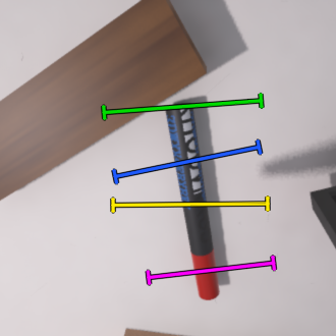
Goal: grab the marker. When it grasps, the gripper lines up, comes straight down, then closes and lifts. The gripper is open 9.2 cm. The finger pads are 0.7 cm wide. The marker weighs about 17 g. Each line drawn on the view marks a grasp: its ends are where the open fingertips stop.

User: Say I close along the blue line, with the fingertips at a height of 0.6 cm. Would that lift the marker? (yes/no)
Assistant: yes
